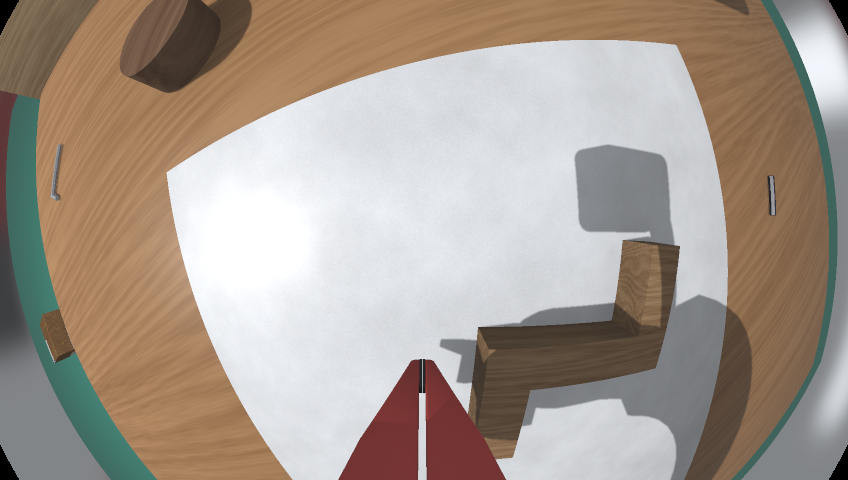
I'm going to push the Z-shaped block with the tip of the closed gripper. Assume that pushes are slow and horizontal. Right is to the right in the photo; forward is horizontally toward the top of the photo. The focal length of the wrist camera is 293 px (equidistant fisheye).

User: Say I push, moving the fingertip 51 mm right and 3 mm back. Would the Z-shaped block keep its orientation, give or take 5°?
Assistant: Yes

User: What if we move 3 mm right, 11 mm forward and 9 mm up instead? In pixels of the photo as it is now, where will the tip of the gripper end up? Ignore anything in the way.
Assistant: [431, 349]

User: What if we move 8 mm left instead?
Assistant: [404, 362]

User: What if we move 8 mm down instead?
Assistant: [422, 353]
